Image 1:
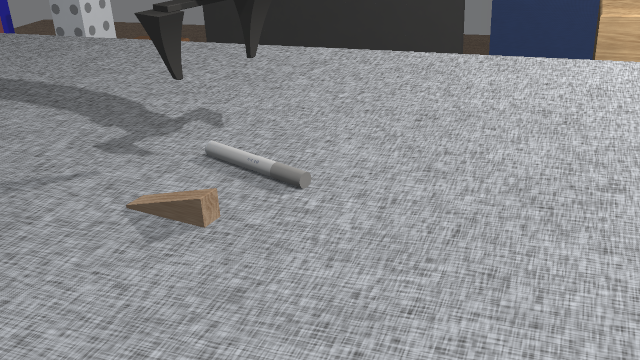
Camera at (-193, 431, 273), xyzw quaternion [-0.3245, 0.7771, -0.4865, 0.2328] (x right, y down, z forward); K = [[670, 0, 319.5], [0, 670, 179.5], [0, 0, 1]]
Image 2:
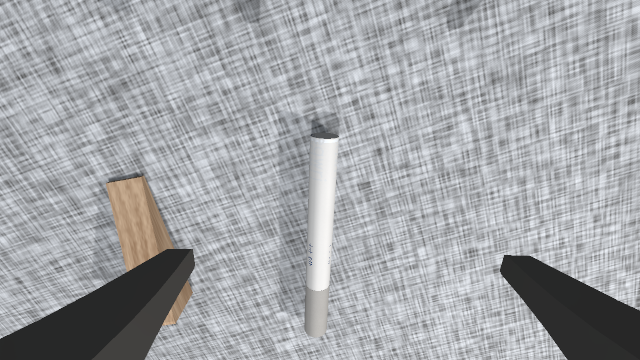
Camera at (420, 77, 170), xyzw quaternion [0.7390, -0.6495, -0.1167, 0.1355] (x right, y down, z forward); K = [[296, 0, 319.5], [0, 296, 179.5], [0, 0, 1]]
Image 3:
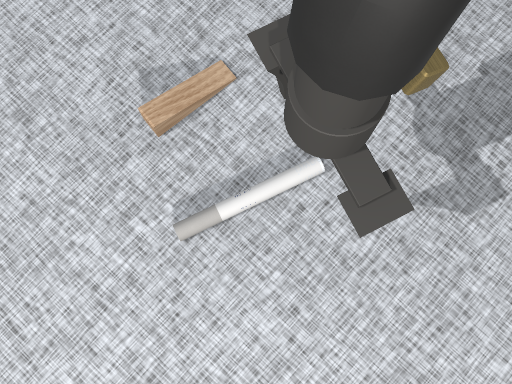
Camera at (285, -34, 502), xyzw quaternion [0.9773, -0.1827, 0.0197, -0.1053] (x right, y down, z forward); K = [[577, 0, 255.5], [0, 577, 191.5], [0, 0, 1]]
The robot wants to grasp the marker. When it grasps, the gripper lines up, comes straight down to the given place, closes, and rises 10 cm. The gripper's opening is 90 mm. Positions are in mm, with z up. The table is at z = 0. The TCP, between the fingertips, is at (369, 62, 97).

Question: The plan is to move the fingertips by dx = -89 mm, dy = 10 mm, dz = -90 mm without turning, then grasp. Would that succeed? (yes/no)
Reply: yes
